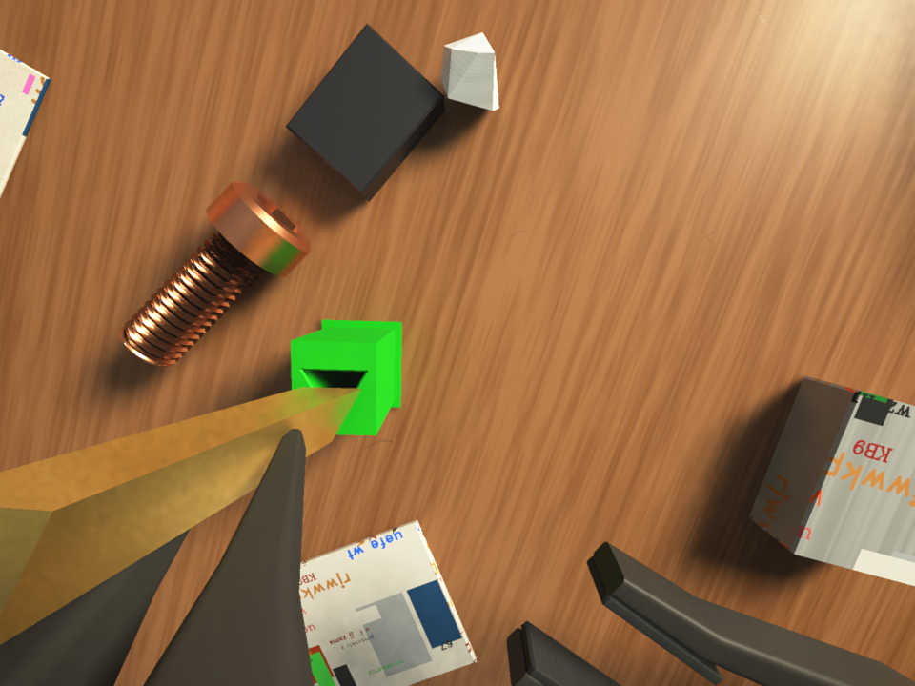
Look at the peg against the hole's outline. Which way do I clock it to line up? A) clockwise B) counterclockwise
A
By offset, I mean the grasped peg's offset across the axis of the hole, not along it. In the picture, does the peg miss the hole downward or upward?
It misses downward in the picture.
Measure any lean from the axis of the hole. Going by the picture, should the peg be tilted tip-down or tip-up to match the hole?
tip-up
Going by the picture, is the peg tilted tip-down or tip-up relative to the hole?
tip-down
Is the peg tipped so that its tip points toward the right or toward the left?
Its tip points toward the right.
